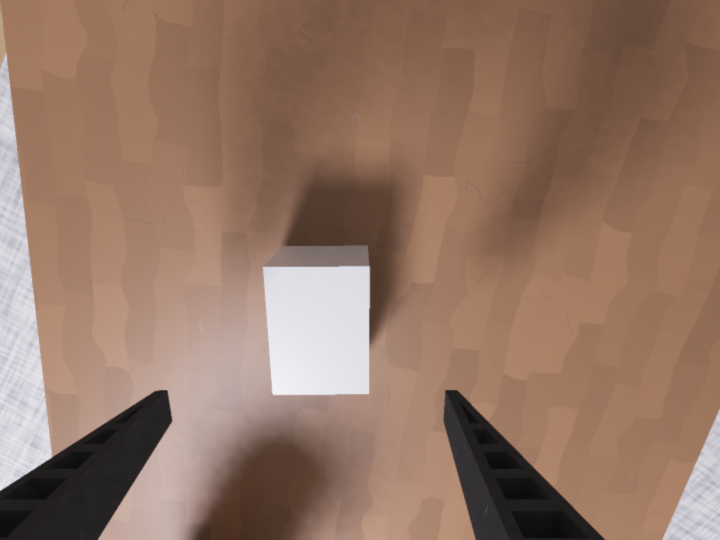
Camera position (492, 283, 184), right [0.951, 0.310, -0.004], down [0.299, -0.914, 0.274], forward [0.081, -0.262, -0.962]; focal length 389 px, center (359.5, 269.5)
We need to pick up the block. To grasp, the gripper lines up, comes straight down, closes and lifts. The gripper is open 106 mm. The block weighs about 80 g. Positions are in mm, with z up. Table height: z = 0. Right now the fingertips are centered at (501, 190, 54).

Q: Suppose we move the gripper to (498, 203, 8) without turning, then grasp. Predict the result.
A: It's held firmly, and lifts cleanly.

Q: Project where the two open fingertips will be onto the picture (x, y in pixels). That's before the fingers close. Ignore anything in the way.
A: (213, 325) and (429, 325)

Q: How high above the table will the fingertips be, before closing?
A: 8 mm
